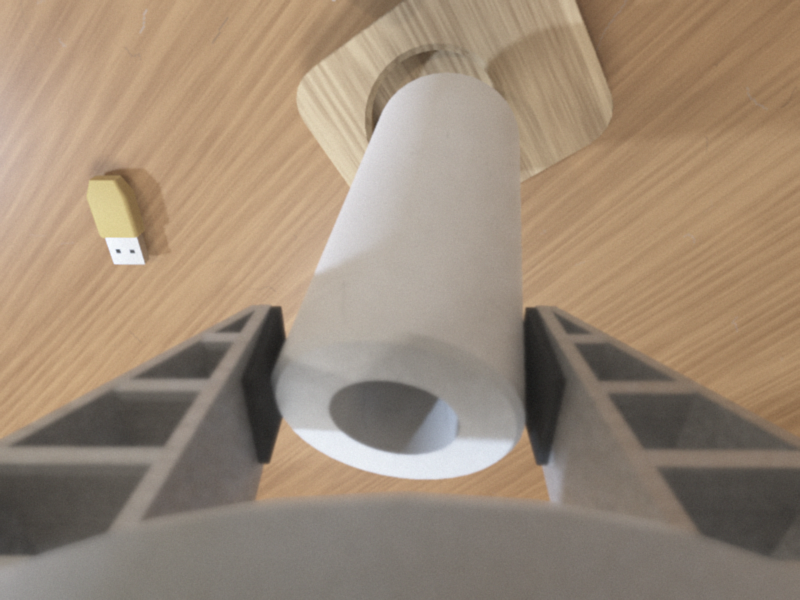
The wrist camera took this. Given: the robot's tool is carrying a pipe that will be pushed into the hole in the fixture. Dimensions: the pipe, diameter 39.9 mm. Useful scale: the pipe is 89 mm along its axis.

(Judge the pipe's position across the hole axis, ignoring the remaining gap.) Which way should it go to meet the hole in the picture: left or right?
Left

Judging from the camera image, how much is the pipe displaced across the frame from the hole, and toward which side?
1.8 mm toward the right

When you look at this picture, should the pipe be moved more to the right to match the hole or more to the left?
left

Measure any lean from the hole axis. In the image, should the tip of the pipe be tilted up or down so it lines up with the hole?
down

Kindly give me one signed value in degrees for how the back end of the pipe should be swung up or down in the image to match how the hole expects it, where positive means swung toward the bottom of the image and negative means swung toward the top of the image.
-12°

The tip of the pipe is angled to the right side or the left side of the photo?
It is angled to the right side.

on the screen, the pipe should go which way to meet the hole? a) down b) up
b
